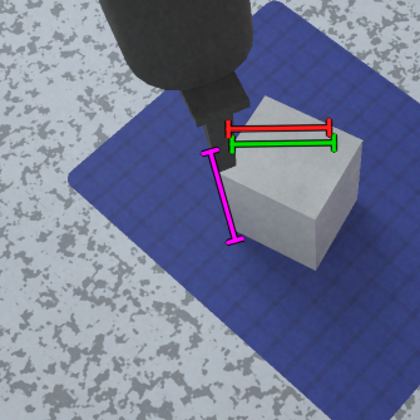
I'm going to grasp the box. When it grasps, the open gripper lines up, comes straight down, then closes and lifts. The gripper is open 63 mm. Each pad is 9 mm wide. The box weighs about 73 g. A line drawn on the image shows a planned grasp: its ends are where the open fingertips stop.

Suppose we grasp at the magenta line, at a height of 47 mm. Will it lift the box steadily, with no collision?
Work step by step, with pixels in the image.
Open fingertips: [210, 151] and [235, 240]
Way in: clear.
The fingers overlap it by 29 mm from their tips.
They meet a corner or a slope.
That's too steep for friction to hold.
Answer: No.
